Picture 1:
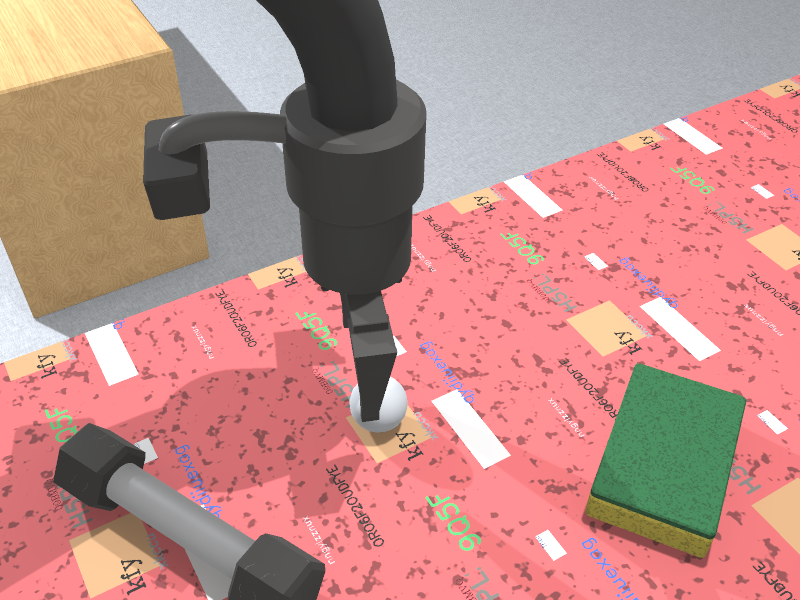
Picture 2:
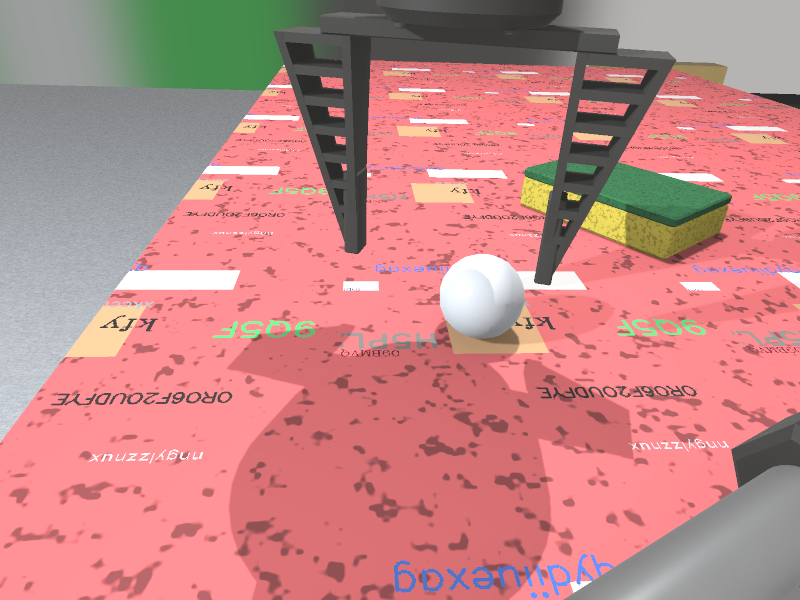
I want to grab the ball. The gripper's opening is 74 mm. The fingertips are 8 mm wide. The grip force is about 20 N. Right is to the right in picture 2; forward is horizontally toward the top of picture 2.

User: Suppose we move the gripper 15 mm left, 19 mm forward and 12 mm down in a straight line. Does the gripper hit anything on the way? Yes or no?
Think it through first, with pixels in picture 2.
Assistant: Path of the gripper's tip: [445, 263] to [408, 267]
Height above the table: 37 mm to 24 mm
After 11 mm, a finger hits the ball at [515, 273].
Answer: Yes
